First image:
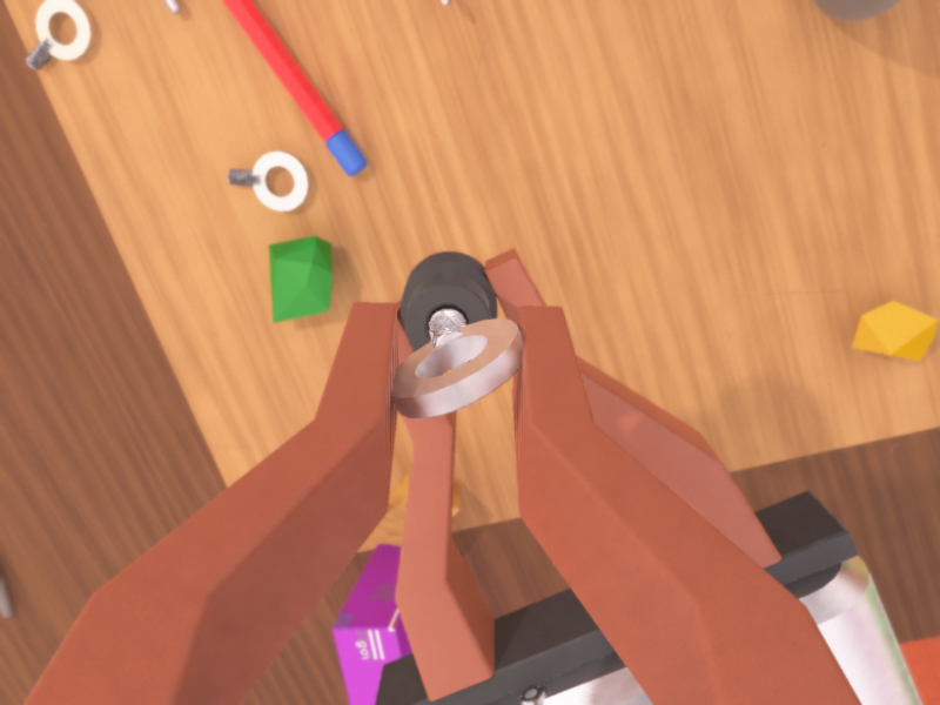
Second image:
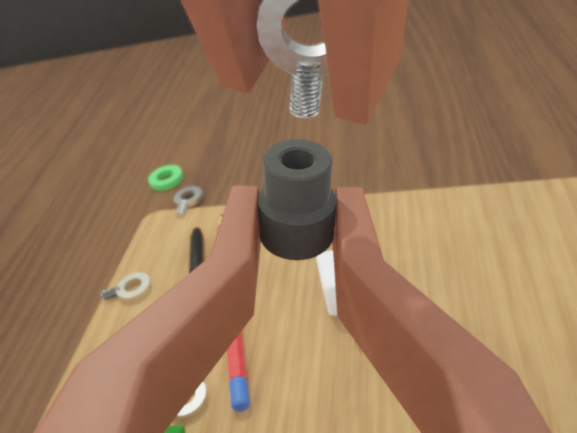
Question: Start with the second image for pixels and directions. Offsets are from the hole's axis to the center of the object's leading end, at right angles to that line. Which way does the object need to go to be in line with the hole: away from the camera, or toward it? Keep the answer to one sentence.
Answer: It needs to go toward the camera.
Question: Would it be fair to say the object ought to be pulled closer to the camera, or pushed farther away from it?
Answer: pulled
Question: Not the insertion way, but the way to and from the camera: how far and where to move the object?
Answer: 2.3 mm closer to the camera
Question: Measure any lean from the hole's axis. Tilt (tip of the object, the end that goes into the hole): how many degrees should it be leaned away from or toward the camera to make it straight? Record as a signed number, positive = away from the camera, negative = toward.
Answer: -4.5°
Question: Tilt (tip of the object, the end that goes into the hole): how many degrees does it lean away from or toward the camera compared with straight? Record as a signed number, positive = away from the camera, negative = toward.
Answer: 4.5°
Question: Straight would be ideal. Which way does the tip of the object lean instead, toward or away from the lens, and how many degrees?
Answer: Away from the lens, 4.5°
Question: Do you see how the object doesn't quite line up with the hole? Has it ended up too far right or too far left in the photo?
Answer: It's ended up too far right.
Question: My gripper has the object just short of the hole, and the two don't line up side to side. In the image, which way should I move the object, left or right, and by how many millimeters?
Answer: Left, 1.2 mm
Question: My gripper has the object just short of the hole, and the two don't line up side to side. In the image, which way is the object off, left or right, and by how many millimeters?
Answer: Right, 1.2 mm
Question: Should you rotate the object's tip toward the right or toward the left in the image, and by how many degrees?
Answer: Toward the right, 3.1°
